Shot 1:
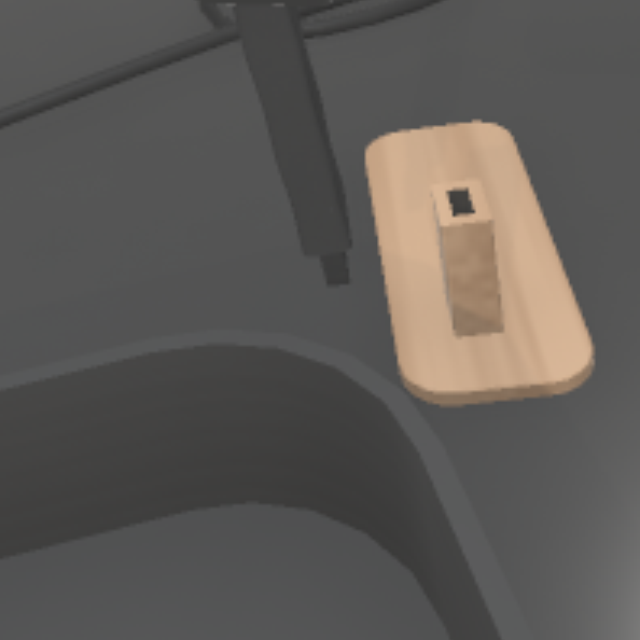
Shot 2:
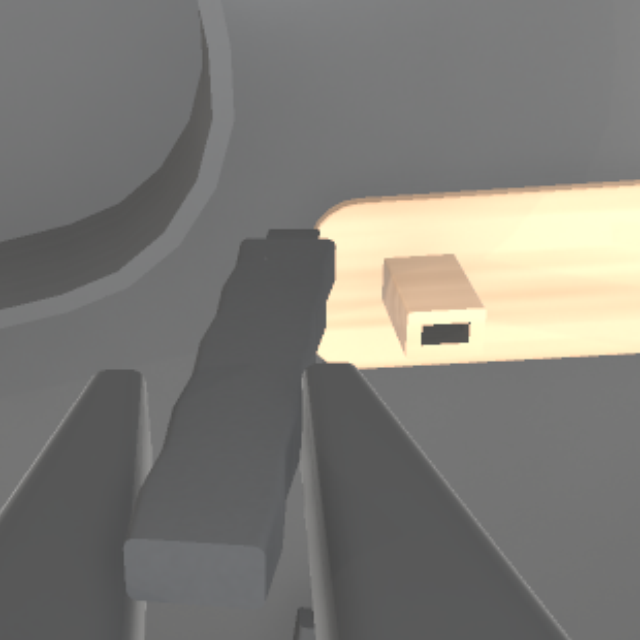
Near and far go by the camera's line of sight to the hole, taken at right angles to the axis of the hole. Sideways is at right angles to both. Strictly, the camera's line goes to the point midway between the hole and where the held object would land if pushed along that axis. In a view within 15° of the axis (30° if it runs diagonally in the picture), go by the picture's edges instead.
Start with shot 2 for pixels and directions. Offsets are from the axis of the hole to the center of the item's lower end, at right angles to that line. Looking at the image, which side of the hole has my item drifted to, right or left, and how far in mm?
Left, 12.8 mm
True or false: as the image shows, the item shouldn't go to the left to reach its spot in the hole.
True
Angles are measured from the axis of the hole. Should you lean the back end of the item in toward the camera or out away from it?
away
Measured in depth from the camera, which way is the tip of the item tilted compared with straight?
Away from the camera
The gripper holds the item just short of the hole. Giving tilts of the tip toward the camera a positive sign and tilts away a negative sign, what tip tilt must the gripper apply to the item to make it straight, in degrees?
+7°
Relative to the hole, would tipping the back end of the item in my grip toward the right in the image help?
Yes
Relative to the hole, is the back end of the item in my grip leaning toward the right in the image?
No
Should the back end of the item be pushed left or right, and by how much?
Right, 9°
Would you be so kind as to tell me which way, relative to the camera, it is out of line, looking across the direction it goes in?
Toward the camera
